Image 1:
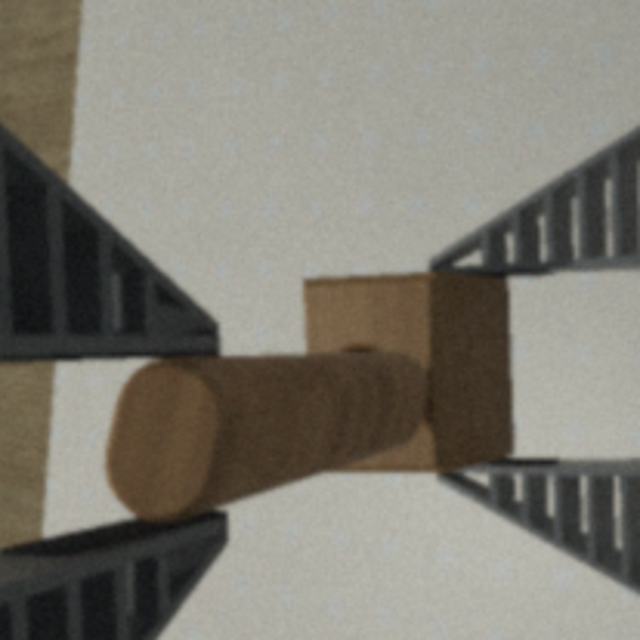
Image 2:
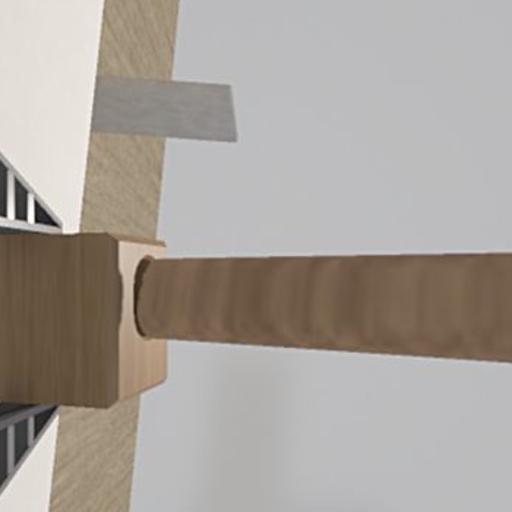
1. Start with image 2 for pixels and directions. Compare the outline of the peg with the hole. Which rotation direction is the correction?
Counterclockwise
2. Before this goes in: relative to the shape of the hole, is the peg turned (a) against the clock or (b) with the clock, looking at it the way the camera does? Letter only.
b
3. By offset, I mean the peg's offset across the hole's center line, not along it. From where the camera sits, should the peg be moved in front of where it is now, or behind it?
behind
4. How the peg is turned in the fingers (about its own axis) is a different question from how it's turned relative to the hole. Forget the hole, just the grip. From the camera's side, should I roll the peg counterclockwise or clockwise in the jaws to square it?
counterclockwise
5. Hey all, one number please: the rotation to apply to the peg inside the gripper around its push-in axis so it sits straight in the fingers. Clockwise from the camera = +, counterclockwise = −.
-16°
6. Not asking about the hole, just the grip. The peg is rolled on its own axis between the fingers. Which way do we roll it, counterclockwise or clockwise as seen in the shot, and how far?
Counterclockwise, 16°
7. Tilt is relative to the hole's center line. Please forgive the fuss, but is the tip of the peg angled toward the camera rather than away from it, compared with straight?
No
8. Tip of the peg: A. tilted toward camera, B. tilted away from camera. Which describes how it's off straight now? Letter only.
B
